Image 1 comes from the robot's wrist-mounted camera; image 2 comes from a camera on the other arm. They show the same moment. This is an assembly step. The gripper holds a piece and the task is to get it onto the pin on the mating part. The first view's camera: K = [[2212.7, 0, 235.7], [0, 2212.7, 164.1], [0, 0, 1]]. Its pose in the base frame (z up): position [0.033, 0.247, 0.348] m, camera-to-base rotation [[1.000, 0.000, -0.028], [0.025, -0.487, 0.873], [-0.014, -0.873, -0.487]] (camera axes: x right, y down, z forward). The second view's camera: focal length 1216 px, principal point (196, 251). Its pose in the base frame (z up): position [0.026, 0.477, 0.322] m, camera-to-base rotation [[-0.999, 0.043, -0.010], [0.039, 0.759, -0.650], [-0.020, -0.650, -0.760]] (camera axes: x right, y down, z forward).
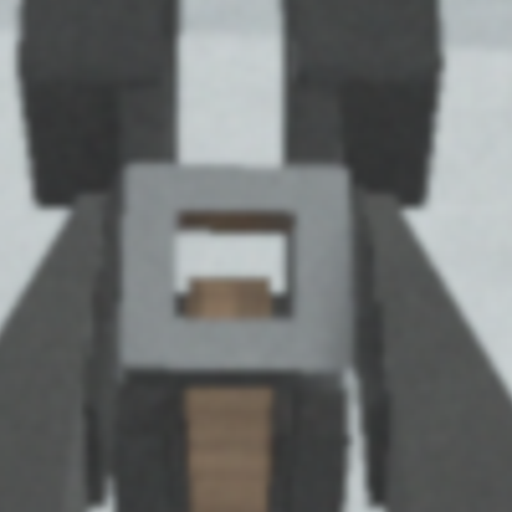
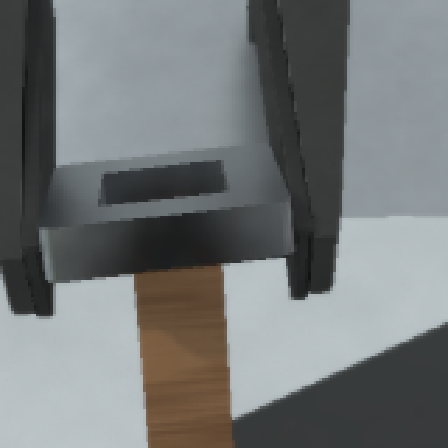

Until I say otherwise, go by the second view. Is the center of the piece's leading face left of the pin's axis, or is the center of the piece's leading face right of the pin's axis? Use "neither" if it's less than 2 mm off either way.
neither
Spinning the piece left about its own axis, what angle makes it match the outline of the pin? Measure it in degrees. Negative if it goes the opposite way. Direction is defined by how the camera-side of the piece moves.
0.0
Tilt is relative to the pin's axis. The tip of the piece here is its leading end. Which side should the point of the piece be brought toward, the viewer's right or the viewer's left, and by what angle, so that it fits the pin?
The viewer's left, 2.6°
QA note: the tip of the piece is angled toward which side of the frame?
Right
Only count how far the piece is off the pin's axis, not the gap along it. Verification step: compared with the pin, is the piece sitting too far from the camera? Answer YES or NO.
NO
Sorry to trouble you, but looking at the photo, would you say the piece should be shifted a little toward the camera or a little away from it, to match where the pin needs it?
away
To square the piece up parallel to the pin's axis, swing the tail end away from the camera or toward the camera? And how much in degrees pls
Toward, 0.8°
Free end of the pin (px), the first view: (228, 308)
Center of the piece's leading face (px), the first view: (234, 288)
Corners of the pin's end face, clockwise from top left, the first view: (201, 284), (255, 284), (255, 332), (201, 332)
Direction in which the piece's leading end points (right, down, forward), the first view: [-0.04, 0.50, 0.87]
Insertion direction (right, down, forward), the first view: [0.00, 0.51, 0.86]
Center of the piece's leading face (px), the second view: (169, 233)
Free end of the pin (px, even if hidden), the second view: (175, 235)
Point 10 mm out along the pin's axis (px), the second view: (167, 121)
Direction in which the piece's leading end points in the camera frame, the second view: [0.11, 0.94, 0.32]
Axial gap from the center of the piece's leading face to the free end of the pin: 1 mm
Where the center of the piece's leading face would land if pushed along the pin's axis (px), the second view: (169, 241)
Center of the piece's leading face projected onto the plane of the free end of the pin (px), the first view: (234, 291)
